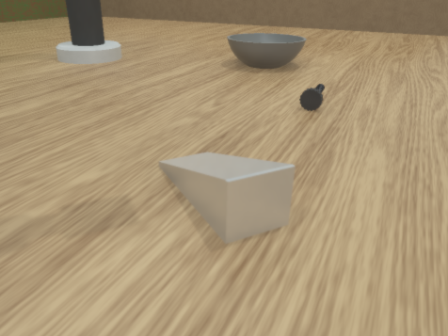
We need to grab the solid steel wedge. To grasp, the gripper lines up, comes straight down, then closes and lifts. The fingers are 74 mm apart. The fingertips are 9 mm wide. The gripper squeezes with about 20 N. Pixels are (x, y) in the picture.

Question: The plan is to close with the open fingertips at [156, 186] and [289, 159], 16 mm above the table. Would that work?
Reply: Yes
